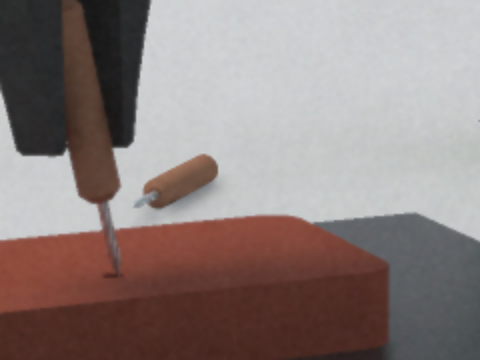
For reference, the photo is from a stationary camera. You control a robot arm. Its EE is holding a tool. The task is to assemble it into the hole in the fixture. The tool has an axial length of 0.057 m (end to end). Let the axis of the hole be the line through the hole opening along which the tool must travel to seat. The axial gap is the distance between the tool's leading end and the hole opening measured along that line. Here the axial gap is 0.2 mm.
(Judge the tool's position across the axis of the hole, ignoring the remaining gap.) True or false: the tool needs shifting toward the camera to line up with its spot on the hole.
False

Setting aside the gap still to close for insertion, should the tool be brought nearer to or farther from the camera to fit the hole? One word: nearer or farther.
farther

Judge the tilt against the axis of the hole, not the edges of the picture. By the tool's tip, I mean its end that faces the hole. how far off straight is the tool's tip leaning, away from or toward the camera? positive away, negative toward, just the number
+5°

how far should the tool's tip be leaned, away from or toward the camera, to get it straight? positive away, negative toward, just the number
-5°

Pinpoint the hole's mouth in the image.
(113, 274)

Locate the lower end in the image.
(118, 276)

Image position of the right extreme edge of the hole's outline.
(125, 274)

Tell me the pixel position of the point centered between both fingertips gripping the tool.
(75, 151)

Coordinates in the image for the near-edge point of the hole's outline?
(113, 277)

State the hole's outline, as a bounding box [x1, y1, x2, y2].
[101, 272, 125, 277]

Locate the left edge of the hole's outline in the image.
(101, 275)

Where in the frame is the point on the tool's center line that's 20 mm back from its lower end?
(97, 180)

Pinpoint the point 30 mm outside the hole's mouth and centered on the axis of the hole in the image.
(110, 124)

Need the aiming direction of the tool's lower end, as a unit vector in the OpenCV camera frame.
[0.18, 0.96, 0.21]

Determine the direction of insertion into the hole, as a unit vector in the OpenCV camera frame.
[0.01, 0.99, 0.11]

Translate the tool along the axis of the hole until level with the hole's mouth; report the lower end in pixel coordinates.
(118, 277)

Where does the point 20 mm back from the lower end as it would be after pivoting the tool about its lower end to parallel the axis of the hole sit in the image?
(116, 176)
